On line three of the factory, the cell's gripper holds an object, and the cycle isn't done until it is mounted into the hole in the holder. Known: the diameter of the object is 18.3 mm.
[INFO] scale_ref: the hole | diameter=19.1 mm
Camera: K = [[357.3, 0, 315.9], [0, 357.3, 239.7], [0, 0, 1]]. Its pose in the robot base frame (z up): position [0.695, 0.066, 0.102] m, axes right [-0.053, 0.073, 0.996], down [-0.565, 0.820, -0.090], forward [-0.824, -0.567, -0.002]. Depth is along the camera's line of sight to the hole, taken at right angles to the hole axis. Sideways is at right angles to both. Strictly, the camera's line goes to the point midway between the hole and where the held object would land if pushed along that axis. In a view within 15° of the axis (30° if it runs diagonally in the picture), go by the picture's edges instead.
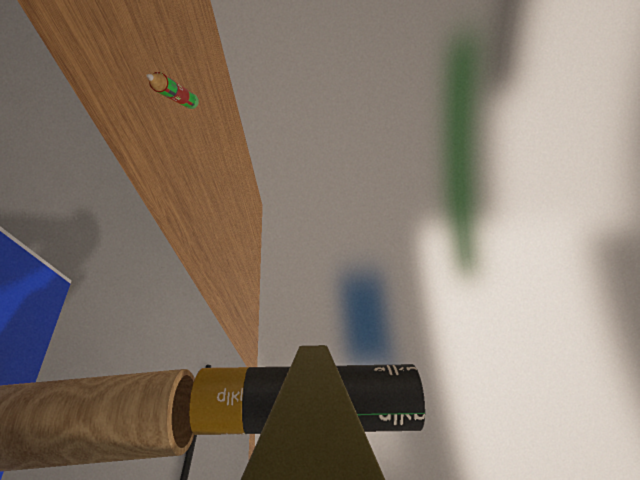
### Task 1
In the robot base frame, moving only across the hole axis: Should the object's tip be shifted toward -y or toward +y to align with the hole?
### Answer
+y

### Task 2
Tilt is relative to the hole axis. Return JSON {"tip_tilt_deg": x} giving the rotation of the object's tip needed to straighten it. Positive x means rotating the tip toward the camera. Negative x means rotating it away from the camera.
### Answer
{"tip_tilt_deg": -2}

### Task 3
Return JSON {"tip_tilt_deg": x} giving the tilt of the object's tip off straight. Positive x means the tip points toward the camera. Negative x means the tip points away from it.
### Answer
{"tip_tilt_deg": 2}

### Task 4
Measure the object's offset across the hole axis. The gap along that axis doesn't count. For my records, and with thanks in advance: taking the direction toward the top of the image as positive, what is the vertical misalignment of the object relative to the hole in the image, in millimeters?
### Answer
+2.3 mm

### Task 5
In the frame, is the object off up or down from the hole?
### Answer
up

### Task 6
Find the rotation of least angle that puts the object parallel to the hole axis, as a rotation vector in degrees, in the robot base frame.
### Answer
[3, 3, 0]

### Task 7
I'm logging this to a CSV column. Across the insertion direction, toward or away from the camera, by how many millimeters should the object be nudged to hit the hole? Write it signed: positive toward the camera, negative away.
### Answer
2.6

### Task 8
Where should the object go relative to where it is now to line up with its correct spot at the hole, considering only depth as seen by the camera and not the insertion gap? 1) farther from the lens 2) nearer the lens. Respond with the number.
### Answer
2

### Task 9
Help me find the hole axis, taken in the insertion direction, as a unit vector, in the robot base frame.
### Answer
[0.00, 0.00, -1.00]

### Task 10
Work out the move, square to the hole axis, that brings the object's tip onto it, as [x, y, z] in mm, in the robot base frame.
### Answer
[2.1, 2.8, 0.0]

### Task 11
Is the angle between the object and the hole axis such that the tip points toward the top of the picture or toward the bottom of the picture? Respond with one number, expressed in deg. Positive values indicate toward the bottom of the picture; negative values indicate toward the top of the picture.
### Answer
-4

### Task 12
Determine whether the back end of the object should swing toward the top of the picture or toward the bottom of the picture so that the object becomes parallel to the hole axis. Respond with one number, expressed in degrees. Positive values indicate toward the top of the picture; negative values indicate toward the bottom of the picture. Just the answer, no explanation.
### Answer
4

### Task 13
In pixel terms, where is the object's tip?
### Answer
[199, 400]

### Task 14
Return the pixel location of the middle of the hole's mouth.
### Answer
[185, 410]

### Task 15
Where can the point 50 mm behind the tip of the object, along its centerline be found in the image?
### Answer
[366, 397]

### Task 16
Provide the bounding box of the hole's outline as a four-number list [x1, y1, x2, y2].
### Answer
[171, 375, 196, 448]

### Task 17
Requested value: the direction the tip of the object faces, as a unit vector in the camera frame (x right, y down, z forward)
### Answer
[-1.00, 0.02, 0.00]

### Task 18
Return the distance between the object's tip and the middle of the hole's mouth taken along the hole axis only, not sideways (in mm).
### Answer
3.0 mm

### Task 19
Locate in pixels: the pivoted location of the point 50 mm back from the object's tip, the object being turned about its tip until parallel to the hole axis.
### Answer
[366, 385]

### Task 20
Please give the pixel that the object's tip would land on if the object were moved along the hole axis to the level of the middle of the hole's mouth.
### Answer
[189, 401]
